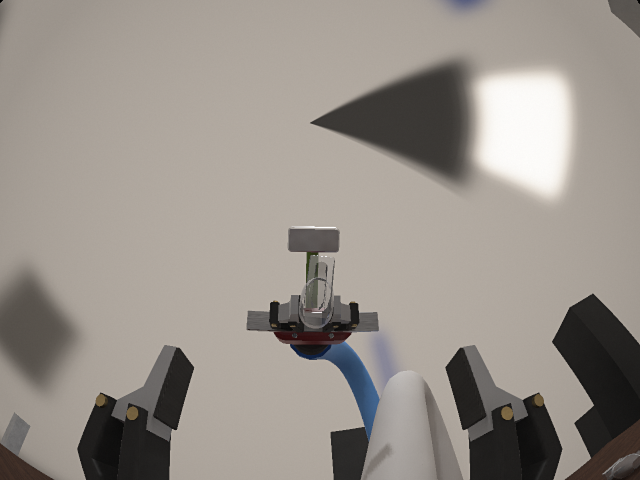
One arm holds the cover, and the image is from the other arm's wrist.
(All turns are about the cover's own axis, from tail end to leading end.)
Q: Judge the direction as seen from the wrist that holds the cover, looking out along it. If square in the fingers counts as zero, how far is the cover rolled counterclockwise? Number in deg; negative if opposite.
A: 6

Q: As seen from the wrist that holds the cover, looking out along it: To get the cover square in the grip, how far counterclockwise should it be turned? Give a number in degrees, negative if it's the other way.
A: -6

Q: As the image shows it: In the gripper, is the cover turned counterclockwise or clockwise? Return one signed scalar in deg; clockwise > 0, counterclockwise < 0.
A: 6

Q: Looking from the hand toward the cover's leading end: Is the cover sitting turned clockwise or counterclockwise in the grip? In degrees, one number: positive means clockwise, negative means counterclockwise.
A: -6
